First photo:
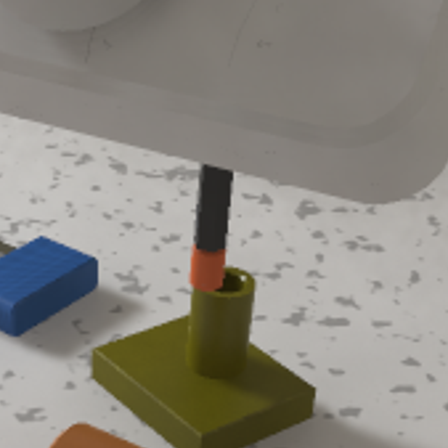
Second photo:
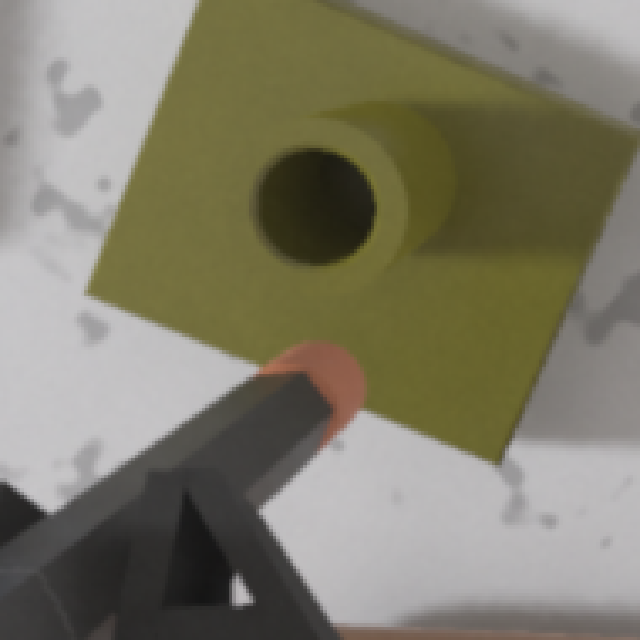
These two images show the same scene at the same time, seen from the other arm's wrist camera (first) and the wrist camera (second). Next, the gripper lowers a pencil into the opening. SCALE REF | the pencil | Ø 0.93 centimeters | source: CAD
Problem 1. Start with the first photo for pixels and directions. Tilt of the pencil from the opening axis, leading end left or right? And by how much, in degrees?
Left, 0.1°
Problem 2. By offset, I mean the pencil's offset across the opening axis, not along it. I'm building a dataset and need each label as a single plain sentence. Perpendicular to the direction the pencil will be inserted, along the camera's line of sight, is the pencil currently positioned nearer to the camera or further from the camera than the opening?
It is positioned nearer to the camera.
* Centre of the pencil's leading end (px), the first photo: (205, 285)
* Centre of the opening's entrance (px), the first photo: (224, 281)
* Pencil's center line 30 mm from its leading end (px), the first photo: (215, 184)
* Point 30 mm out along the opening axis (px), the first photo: (234, 186)
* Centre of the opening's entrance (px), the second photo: (315, 208)
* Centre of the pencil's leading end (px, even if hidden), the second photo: (320, 385)
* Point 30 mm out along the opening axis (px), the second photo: (219, 254)
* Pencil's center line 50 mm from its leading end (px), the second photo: (119, 551)
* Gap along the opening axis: 0.7 cm
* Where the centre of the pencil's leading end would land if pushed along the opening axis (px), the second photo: (339, 368)
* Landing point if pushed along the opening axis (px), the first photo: (203, 307)
